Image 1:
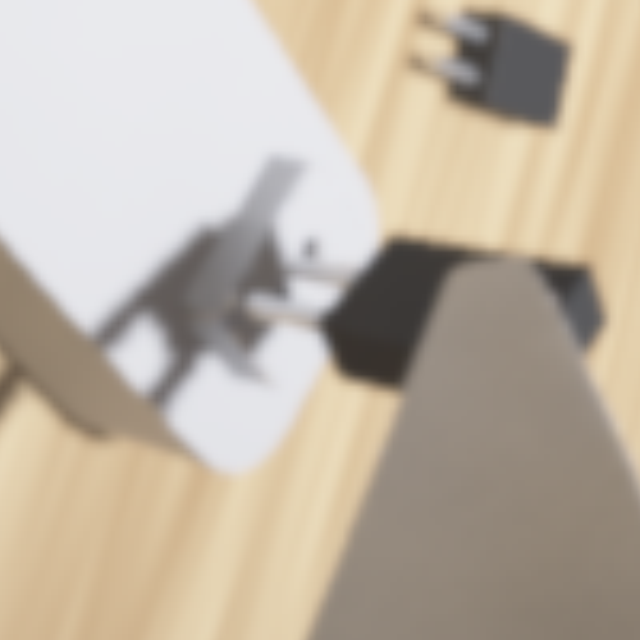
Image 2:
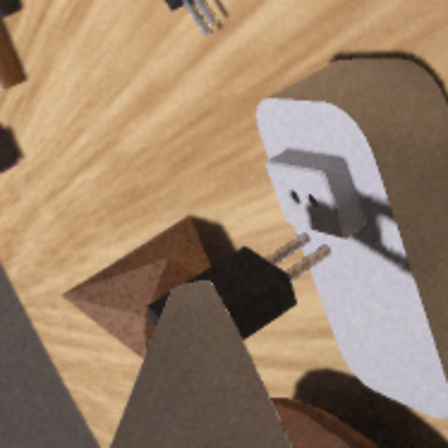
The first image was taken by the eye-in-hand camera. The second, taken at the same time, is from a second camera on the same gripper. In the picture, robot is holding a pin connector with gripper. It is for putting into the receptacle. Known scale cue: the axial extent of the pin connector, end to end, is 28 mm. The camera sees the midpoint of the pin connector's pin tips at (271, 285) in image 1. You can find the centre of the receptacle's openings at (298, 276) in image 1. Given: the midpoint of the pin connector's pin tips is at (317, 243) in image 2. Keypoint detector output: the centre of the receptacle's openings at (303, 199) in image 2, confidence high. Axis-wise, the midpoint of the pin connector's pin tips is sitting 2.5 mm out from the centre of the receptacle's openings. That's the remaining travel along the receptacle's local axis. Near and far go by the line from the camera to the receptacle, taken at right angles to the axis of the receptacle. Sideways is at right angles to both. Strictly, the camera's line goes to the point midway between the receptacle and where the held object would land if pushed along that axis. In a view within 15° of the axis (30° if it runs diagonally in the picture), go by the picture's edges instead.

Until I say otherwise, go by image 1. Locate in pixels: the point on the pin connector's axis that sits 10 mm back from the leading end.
(372, 306)
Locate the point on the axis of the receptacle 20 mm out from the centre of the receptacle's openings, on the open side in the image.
(503, 321)
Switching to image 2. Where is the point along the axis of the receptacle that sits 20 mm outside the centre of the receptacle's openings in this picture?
(198, 260)
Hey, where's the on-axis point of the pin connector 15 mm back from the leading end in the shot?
(240, 294)
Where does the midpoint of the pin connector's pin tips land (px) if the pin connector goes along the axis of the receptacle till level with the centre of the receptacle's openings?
(329, 235)
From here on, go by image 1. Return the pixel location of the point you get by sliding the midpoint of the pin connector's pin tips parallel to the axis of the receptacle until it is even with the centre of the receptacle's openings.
(247, 279)
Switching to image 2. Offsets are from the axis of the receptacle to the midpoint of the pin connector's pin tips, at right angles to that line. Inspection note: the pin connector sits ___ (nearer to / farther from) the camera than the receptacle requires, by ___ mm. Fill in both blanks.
Nearer to, 1 mm
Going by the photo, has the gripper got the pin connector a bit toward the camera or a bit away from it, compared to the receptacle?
A bit toward the camera, 1 mm.
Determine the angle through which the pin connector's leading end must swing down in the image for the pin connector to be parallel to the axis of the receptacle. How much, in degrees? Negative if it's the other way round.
2
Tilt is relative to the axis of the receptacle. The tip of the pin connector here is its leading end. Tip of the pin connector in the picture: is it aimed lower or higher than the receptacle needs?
higher
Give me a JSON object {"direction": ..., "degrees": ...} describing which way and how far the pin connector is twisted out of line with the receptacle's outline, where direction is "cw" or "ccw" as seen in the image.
{"direction": "cw", "degrees": 15}
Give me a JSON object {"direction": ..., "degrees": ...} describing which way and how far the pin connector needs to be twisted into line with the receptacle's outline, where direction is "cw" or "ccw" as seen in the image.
{"direction": "ccw", "degrees": 15}
